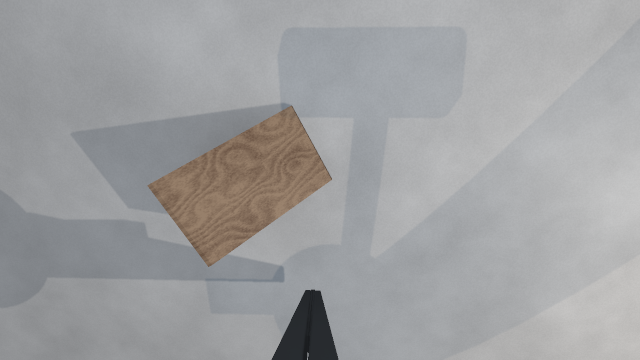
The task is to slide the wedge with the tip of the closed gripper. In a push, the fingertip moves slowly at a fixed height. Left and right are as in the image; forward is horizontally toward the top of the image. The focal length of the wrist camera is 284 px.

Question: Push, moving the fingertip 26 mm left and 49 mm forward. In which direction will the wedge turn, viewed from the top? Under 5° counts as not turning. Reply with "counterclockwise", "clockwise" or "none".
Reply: none

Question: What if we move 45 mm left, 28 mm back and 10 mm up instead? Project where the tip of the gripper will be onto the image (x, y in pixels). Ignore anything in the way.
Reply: (229, 349)

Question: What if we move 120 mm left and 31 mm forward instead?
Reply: (82, 241)
